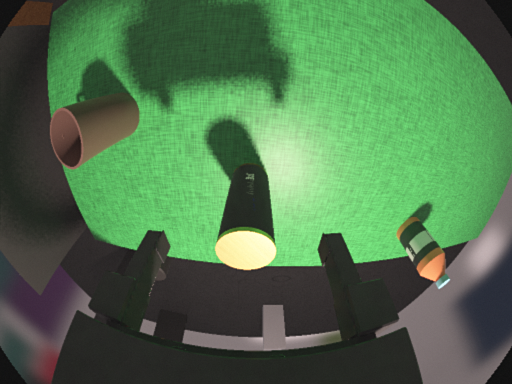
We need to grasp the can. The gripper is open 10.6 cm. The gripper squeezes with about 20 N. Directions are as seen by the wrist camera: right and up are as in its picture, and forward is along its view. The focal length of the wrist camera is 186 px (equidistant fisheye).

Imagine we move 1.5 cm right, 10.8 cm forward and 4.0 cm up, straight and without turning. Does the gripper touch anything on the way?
Yes

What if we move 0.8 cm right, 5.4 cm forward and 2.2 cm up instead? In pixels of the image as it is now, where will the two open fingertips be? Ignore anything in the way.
(198, 203) and (309, 203)

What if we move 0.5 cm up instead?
(167, 231) and (320, 233)

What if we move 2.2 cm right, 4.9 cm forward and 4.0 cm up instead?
(211, 184) and (324, 185)

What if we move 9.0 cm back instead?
(61, 294) and (416, 315)

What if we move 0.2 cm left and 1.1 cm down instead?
(166, 253) and (316, 256)

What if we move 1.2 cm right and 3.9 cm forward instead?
(198, 229) and (317, 229)

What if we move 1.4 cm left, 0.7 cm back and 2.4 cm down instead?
(150, 270) and (301, 278)

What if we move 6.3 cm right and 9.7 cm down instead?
(256, 346) and (368, 329)
